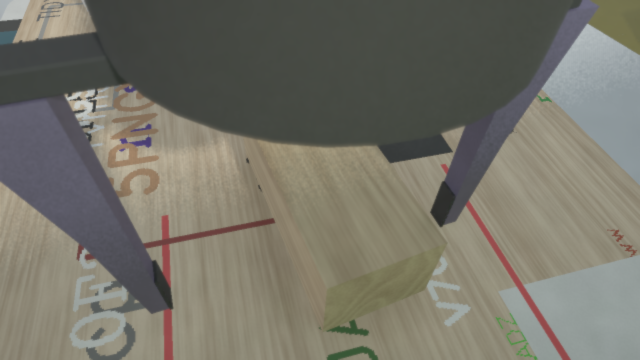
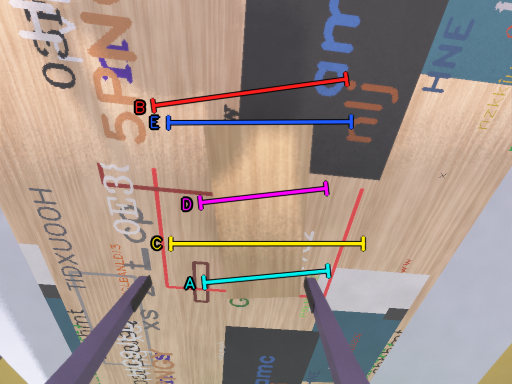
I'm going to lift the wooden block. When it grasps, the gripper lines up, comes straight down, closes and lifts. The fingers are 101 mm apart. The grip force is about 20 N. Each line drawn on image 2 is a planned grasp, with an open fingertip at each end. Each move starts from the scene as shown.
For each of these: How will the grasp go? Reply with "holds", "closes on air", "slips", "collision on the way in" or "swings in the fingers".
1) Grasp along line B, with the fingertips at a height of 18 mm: closes on air
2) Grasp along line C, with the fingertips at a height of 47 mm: closes on air
